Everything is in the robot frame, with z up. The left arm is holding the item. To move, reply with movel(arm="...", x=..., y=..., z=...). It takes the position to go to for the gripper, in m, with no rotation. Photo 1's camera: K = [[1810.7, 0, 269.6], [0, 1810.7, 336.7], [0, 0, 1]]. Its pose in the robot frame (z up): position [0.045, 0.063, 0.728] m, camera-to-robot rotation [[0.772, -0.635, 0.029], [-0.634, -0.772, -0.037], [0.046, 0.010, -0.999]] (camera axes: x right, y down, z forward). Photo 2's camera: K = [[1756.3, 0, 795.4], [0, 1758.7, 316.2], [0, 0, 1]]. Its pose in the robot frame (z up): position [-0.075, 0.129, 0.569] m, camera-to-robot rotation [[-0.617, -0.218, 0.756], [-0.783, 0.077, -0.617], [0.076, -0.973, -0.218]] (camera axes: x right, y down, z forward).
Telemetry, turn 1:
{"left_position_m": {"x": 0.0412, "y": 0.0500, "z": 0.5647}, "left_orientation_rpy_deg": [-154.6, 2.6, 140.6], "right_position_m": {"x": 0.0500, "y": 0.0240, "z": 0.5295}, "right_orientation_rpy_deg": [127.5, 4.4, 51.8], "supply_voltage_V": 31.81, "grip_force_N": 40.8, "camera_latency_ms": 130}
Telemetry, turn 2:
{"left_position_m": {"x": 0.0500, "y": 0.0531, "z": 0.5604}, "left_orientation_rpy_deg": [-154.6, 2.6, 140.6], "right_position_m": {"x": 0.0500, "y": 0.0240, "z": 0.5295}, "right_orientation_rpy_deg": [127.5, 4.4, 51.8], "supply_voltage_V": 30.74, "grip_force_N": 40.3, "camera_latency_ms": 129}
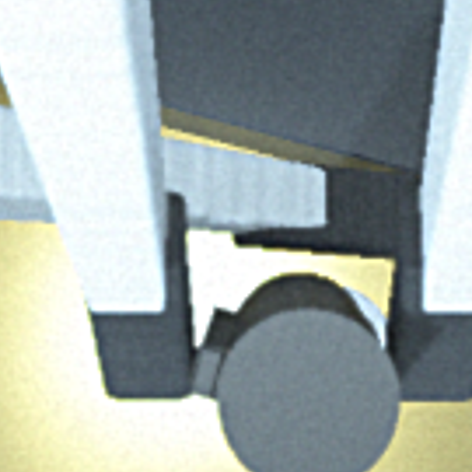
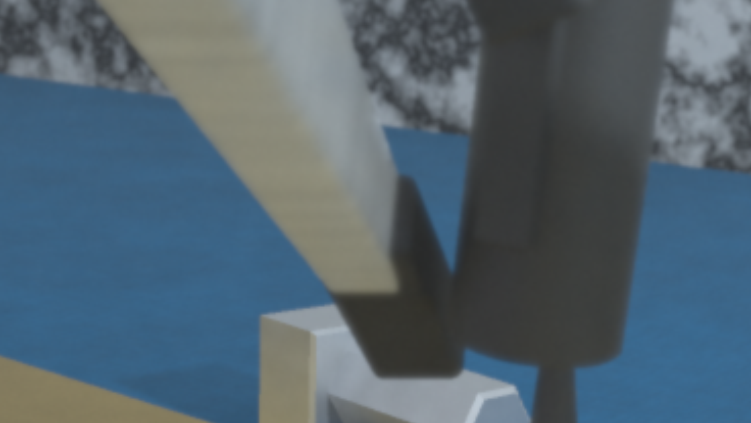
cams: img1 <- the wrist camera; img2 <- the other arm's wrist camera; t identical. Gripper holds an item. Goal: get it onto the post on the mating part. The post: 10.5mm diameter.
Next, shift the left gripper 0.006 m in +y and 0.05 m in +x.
movel(arm="left", x=0.1000, y=0.0591, z=0.5604)

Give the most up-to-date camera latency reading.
129 ms

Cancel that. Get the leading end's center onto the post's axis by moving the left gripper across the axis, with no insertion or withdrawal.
movel(arm="left", x=0.0538, y=0.0485, z=0.5604)
